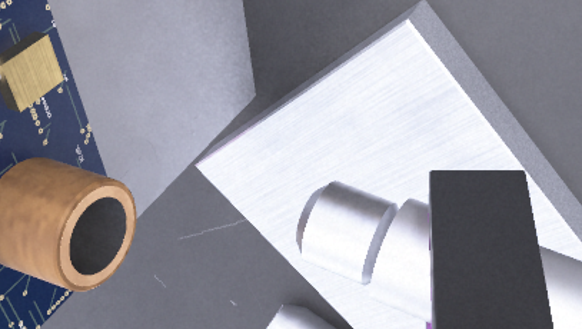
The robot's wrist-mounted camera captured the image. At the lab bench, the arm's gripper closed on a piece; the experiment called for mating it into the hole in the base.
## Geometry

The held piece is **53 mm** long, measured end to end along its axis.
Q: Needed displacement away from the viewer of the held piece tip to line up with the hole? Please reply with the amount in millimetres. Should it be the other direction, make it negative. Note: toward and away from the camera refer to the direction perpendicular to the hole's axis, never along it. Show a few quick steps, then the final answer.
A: Tip at [310, 216], hole at [99, 236]
Gap along the axis ≈ 37.9 mm
Pushed straight in, it lands at [110, 155]
Its miss has a component of 17.6 px toward the viewer
Scale that way ≈ 3.73 px/mm
Offset = 17.6 / 3.73 = 4.7 mm
So: +4.7
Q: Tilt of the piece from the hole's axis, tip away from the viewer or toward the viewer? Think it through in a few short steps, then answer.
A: If it were straight, the piece would be seen about 68° from end-on
It's seen about 72° from end-on
Its rear end leans 72 - 68 = 4° away from the viewer, so its tip points toward the viewer
So: Toward
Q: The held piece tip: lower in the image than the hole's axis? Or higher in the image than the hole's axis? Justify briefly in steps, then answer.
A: Tip at [310, 216], hole at [99, 236]
Gap along the axis ≈ 37.9 mm
Pushed straight in, it lands at [110, 155]
Its miss has a component of 80.1 px toward the top of the picture
Scale that way ≈ 5.87 px/mm
Offset = 80.1 / 5.87 = 13.6 mm
So: Higher
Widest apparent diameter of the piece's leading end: 61 px
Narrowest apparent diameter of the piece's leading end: 19 px
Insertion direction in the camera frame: [-0.93, -0.27, 0.25]
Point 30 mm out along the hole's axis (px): [250, 287]
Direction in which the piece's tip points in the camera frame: [-0.92, -0.35, 0.19]
